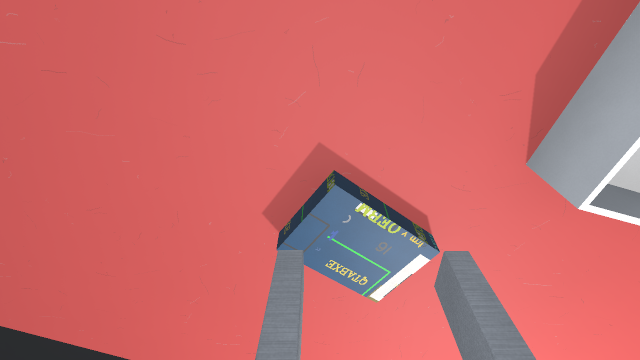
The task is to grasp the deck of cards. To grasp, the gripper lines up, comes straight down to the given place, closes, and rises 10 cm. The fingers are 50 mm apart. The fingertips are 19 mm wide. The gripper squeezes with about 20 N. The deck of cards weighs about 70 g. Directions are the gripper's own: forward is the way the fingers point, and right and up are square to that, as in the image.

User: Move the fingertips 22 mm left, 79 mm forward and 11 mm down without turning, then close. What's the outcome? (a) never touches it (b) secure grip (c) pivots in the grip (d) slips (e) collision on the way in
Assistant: e

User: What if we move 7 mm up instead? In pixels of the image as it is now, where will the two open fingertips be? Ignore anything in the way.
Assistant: (303, 255) and (442, 256)

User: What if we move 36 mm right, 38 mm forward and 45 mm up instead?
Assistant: (395, 117) and (519, 118)

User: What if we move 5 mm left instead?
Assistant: (290, 269) and (425, 270)

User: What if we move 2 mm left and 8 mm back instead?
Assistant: (296, 286) and (439, 287)

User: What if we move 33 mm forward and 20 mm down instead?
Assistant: (306, 247) and (409, 248)

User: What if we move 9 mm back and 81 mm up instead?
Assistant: (300, 29) and (529, 32)

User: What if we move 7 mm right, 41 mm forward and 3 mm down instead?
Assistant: (321, 208) and (424, 209)

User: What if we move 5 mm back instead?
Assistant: (303, 280) and (443, 281)
